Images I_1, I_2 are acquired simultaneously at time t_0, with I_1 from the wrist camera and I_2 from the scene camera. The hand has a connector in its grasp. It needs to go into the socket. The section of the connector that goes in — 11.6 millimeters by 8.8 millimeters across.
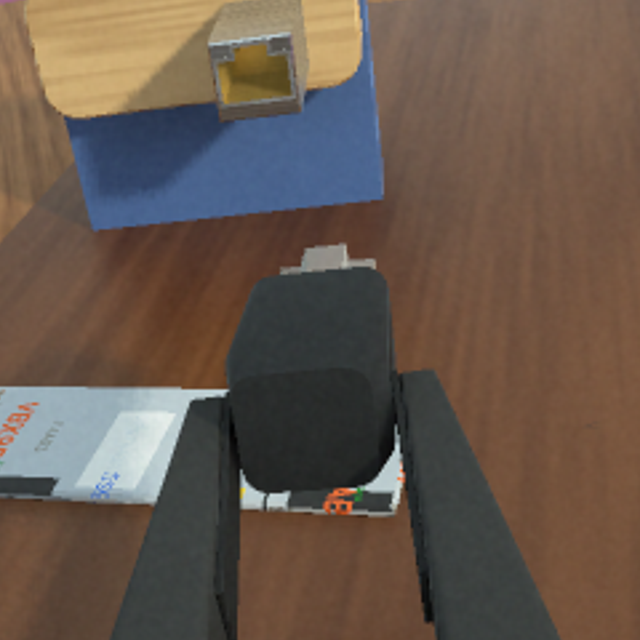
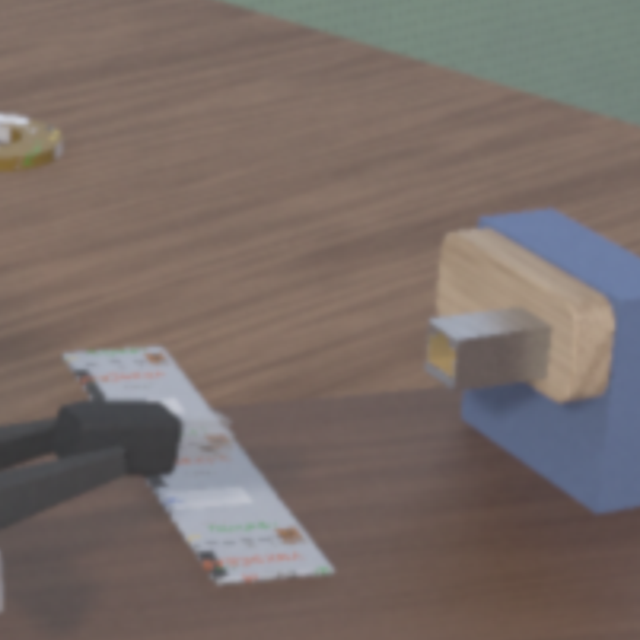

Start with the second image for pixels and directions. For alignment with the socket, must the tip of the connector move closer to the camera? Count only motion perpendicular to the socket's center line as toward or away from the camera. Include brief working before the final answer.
The second image: tip at (221, 438), socket at (441, 355)
The first image: tip at (331, 287), socket at (254, 79)
Let g be the gap along the axis, d the offset away from the second image's camera, and s the offset downward in the second image
s ≈ 12.1 mm
In the second image it looks 54.2 mm out along the axis: 0.86 g + 0.51 d - 0.01 s = 54.2
In the first image it looks 16.5 mm across the axis (right is positive): -0.64 d + 0.77 s = 16.5
Solving: g = 69.8 mm, d = -11.2 mm
=> no
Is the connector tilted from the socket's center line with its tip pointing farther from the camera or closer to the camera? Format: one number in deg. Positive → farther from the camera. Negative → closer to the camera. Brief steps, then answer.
Tip at (221, 438)
30 mm back along its center line: (108, 437)
If it were straight, that would be at (106, 456)
The difference has a component of 3.3 px closer to the camera
At about 1.72 px/mm, that's 3.3 / 1.72 = 1.9 mm
Its back end leans asin(1.9 / 30) = 4° that way, so its tip points farther from the camera
=> 4
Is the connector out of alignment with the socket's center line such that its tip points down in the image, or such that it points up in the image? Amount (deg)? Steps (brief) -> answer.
Tip at (221, 438)
30 mm back along its center line: (108, 437)
If it were straight, that would be at (106, 456)
The difference has a component of 18.5 px up in the image
At about 4.32 px/mm, that's 18.5 / 4.32 = 4.3 mm
Its back end leans asin(4.3 / 30) = 8° that way, so its tip points down in the image
=> 8 deg down
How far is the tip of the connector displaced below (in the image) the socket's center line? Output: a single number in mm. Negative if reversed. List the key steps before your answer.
Tip at (221, 438), socket at (441, 355)
Gap along the axis ≈ 69.6 mm
Pushed straight in, it lands at (471, 399)
Its miss has a component of 48.5 px down in the image
Scale that way ≈ 3.99 px/mm
Offset = 48.5 / 3.99 = 12.2 mm
=> 12.2
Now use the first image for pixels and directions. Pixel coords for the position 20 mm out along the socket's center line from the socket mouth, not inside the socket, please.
(243, 118)
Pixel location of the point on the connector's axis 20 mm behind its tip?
(320, 347)
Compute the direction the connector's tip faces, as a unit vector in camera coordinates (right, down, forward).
[0.13, -0.42, 0.90]
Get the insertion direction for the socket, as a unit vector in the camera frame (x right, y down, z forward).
[0.10, -0.55, 0.83]
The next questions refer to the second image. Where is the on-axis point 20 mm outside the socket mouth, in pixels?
(372, 365)
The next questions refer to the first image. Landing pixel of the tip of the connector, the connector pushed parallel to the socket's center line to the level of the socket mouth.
(345, 102)
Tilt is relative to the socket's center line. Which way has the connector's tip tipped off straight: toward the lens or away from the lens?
Away from the lens, by 8°.
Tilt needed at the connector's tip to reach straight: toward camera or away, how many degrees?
Toward, 8°
